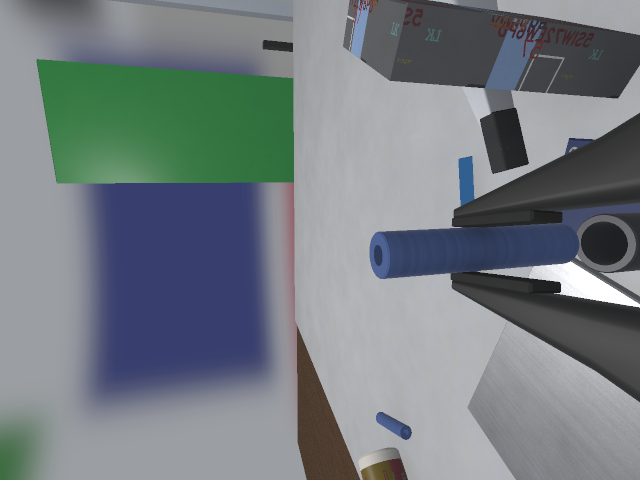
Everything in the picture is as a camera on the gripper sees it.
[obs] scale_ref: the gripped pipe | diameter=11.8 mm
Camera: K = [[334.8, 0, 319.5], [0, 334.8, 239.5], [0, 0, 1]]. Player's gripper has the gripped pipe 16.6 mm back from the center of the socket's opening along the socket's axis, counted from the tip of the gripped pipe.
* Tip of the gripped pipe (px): (559, 243)
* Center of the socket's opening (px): (602, 243)
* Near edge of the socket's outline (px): (627, 241)
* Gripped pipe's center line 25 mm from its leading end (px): (485, 248)
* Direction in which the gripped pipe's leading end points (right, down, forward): [0.97, -0.05, 0.24]
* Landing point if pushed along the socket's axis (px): (602, 240)
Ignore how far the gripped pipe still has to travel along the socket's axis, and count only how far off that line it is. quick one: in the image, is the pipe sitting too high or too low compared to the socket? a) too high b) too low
a
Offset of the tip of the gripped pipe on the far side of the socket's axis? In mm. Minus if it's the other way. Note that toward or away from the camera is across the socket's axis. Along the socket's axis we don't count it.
0.0
